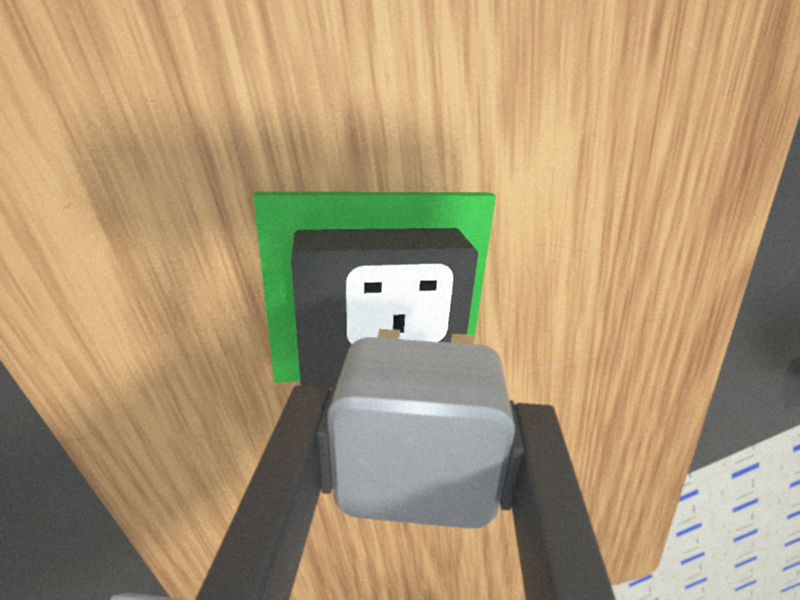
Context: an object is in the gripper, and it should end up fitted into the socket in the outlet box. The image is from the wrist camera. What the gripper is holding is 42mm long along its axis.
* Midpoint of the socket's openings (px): [399, 307]
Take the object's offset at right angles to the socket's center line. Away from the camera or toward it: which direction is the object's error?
Toward the camera.
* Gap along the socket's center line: 42.1 mm
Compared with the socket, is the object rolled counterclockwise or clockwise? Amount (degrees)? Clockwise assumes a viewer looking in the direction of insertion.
1° counterclockwise
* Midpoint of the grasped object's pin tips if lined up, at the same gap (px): [422, 372]
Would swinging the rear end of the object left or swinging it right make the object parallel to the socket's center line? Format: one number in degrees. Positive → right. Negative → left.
14
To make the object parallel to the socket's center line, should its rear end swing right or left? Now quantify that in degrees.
14° right
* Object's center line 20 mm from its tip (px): [421, 405]
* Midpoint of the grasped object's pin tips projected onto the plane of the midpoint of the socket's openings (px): [400, 298]
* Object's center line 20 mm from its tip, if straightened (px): [440, 405]
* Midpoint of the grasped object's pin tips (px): [424, 361]
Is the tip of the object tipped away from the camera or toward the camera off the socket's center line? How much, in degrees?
5° away
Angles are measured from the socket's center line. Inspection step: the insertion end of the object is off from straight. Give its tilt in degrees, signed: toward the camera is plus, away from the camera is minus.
-5°
